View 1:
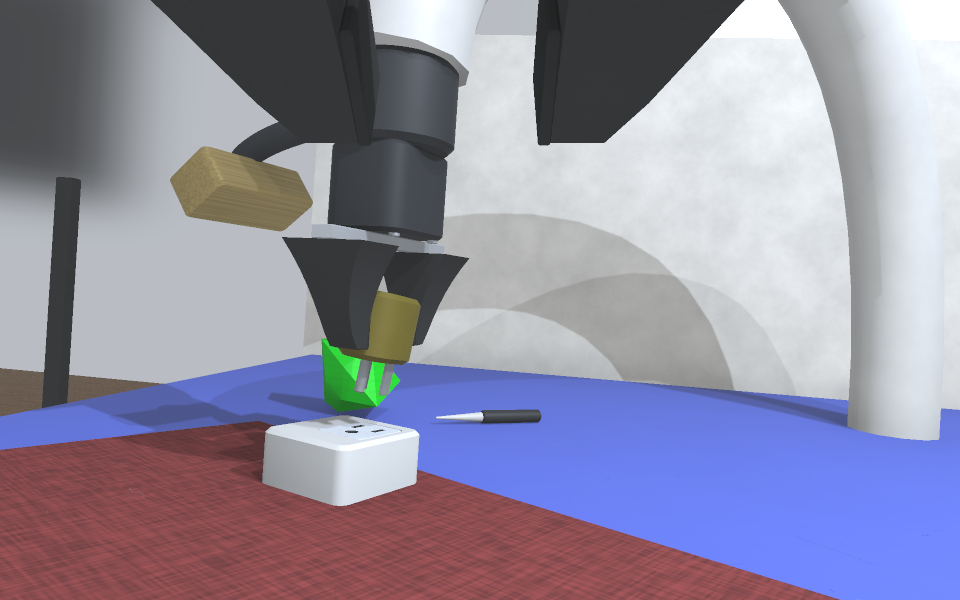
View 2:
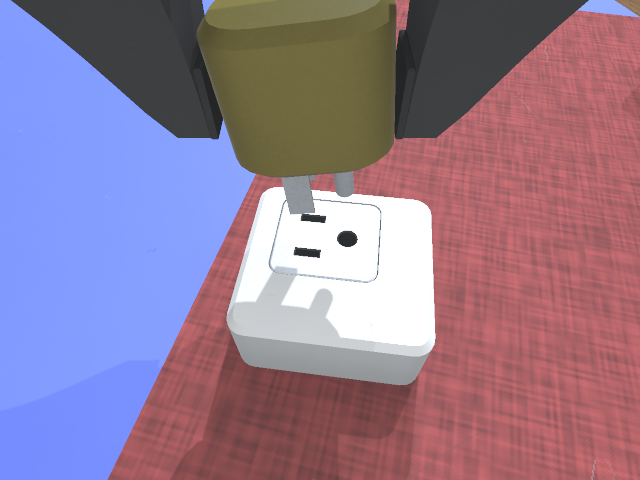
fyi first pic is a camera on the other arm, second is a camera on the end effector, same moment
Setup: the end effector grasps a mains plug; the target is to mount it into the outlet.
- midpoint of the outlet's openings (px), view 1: [360, 430]
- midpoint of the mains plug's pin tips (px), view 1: [366, 392]
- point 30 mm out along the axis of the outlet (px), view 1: [364, 366]
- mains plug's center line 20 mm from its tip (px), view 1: [375, 350]
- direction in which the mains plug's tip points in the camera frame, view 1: [-0.21, 0.98, -0.05]
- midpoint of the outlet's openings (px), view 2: [327, 236]
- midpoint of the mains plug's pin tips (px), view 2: [322, 194]
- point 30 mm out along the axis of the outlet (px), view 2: [328, 162]
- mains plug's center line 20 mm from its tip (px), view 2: [313, 129]
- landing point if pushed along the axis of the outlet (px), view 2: [322, 234]
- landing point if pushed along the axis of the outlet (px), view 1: [363, 429]

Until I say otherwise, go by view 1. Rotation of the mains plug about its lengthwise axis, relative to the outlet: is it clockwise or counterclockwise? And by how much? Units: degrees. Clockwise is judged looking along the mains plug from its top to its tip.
7° counterclockwise

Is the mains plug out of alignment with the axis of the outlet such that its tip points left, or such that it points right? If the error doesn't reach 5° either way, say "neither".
left

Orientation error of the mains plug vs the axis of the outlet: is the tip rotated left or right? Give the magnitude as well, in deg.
8° left

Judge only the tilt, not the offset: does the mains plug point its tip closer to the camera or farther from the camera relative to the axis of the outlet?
closer

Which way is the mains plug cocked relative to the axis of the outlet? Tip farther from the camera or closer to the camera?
closer

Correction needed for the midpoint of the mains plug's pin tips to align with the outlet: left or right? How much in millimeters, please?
1 mm left

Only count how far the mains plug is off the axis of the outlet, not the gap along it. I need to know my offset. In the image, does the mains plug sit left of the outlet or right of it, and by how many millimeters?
Right of it, 1 mm

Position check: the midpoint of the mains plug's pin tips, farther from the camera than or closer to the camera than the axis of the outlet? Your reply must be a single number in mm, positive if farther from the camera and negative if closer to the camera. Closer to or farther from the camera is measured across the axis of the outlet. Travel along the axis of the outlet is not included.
1

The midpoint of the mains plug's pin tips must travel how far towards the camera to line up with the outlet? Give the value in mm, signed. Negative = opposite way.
1

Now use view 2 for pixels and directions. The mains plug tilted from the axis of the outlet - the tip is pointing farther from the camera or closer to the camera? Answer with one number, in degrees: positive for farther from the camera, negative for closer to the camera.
-6

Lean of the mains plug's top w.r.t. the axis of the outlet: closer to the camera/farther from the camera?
farther
